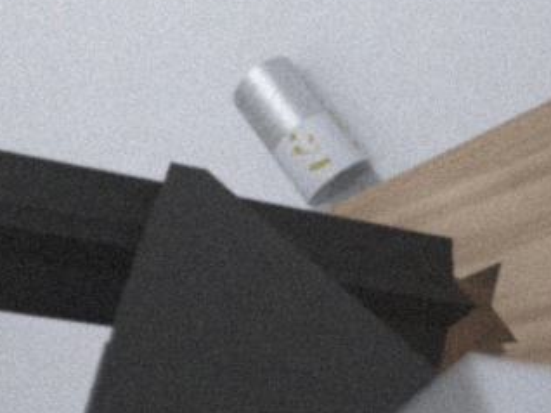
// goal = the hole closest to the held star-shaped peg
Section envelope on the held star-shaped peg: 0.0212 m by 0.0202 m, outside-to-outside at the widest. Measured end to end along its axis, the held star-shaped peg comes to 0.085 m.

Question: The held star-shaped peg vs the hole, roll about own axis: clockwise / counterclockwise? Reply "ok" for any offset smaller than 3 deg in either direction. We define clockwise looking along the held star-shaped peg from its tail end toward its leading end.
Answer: counterclockwise
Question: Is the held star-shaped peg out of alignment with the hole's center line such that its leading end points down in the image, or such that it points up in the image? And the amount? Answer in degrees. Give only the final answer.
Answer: up, 14 deg
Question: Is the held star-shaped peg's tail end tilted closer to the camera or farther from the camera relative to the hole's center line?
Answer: farther
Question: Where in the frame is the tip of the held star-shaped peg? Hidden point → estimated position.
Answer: (432, 304)
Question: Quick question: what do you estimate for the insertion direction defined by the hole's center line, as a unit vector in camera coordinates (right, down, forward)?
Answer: [0.78, 0.32, 0.54]
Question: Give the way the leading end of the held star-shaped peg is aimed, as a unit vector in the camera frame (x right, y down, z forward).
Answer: [0.96, 0.17, 0.21]
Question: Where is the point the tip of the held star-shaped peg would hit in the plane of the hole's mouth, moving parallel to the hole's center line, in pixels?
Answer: (454, 315)
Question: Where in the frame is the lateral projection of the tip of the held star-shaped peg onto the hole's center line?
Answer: (432, 305)
